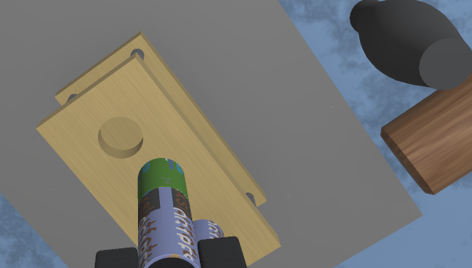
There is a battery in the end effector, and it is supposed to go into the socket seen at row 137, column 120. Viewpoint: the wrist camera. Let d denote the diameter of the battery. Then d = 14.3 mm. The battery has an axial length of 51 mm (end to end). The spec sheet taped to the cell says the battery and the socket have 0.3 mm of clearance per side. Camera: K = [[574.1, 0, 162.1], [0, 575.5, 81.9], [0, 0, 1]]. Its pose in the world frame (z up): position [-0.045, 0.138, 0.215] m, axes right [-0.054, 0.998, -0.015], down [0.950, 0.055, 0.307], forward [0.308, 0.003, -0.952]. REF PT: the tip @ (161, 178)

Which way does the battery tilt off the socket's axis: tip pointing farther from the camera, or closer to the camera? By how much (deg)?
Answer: farther, 0.9°
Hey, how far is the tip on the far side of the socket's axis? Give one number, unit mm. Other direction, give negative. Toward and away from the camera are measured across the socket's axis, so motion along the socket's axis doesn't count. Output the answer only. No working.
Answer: 4.4
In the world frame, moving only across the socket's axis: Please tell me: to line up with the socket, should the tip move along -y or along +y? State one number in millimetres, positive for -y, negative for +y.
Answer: 13.9
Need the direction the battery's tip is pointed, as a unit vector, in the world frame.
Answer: [0.01, -0.06, -1.00]
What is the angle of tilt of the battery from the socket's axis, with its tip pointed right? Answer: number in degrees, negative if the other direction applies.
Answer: -3.3
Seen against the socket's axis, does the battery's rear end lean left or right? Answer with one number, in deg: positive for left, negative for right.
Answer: -3.3
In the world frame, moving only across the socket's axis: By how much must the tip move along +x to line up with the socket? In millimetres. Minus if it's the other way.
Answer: -5.4
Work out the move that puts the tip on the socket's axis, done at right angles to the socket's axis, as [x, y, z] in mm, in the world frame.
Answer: [-5.4, -13.9, 0.0]
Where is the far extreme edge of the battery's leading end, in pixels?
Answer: (158, 199)
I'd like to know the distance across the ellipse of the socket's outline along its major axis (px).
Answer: 45 px
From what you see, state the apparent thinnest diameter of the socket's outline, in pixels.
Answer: 41 px
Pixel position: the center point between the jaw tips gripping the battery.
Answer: (168, 257)
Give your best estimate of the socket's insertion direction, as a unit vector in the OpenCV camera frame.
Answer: [0.01, -0.31, 0.95]
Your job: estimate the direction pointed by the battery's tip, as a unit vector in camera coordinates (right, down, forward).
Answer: [-0.05, -0.30, 0.95]
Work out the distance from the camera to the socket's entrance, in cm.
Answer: 19.0 cm
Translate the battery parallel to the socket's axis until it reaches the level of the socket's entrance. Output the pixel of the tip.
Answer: (162, 155)
